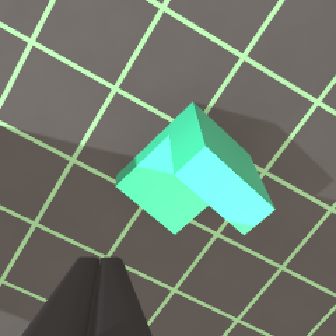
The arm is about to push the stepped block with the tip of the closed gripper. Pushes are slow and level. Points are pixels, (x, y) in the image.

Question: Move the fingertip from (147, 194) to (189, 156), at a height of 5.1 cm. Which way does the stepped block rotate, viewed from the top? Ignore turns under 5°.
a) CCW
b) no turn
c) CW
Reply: c
